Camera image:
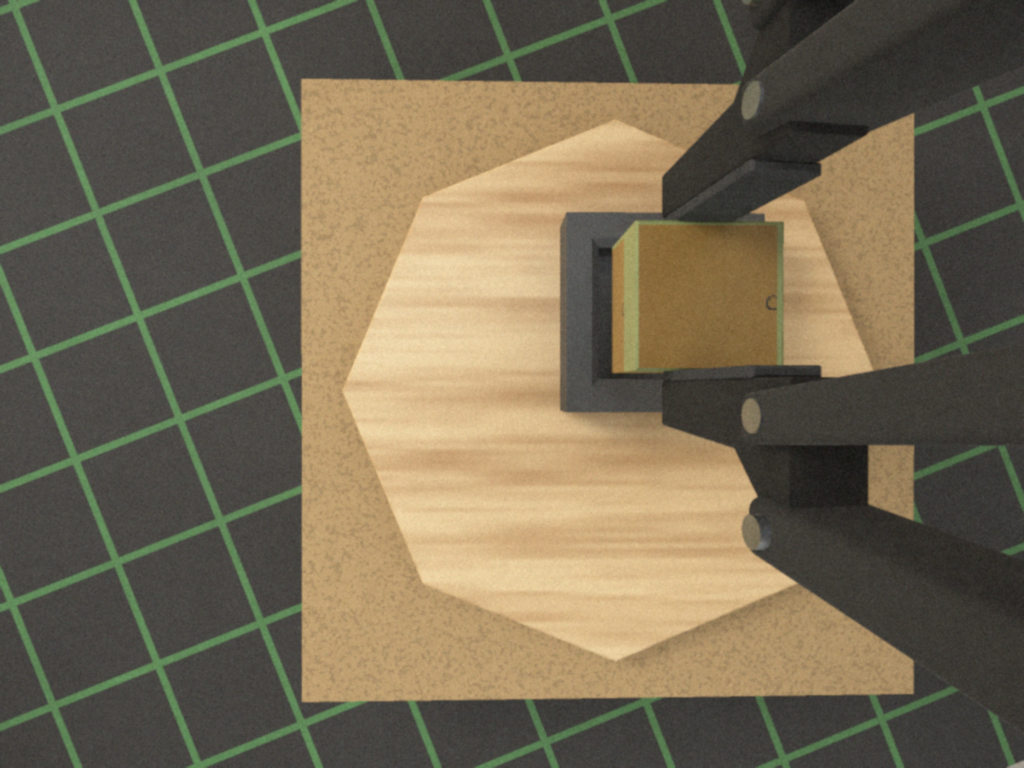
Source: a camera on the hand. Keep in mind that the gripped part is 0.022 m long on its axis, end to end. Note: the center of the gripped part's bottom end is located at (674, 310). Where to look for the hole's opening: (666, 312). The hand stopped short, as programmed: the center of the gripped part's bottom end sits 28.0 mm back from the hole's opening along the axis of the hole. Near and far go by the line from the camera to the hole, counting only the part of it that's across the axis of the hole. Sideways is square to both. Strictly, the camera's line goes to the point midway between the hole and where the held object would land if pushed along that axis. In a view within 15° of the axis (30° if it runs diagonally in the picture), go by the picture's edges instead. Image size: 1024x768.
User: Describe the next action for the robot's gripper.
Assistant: Shift the gripped part 6.8 mm away from the viewer. Then push it straight in.
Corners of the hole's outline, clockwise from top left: (599, 245), (732, 246), (731, 379), (599, 379)
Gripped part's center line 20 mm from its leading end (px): (706, 297)
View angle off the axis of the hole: 17°
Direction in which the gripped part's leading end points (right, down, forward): [-0.03, -0.01, 1.00]
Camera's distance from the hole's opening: 16.8 cm
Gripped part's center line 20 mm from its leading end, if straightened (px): (706, 296)
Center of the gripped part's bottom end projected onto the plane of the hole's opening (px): (642, 323)
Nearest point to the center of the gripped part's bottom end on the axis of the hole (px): (702, 296)
